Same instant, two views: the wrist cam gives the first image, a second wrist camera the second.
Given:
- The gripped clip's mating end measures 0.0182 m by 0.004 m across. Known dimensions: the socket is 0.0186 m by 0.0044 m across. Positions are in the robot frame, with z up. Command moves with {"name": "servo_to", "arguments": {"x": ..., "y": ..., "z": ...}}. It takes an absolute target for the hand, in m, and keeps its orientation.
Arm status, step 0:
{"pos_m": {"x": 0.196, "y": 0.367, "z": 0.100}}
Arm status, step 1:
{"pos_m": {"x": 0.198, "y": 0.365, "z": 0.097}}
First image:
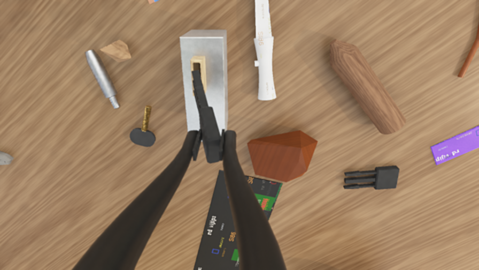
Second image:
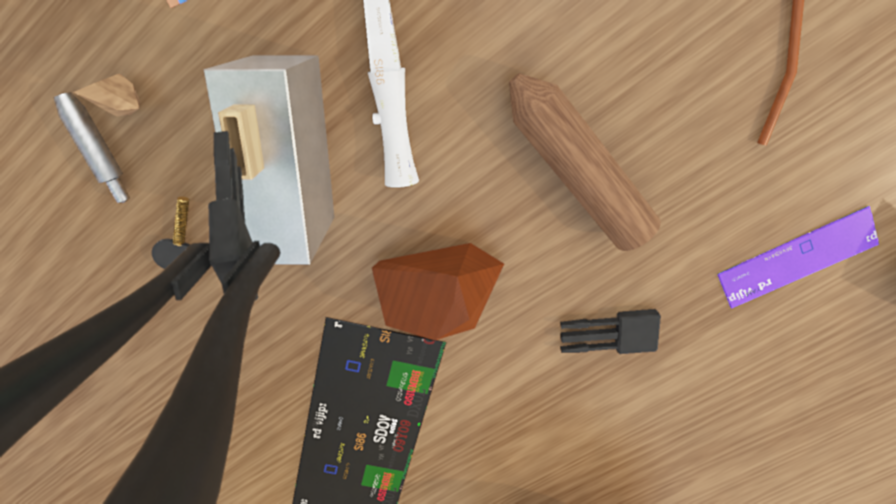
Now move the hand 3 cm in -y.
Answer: {"name": "servo_to", "arguments": {"x": 0.198, "y": 0.335, "z": 0.097}}
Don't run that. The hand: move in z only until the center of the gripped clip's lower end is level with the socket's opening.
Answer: {"name": "servo_to", "arguments": {"x": 0.198, "y": 0.365, "z": 0.091}}
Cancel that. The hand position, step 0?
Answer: {"x": 0.196, "y": 0.367, "z": 0.100}
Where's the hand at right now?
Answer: {"x": 0.198, "y": 0.365, "z": 0.097}
